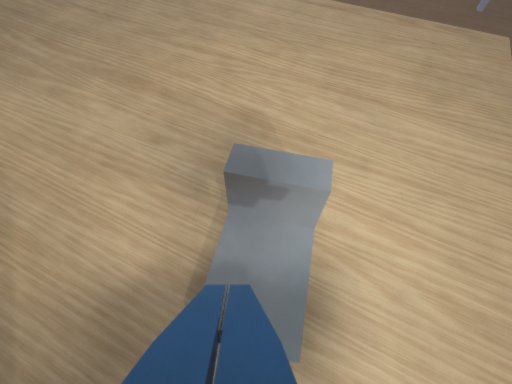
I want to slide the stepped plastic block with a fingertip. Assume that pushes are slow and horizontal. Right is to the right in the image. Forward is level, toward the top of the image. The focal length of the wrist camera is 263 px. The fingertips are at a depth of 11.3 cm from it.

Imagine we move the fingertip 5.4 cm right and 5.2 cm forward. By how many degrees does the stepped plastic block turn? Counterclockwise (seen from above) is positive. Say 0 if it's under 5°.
10

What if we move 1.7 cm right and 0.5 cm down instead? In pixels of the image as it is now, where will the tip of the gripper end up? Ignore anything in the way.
(266, 291)

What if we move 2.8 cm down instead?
(232, 302)
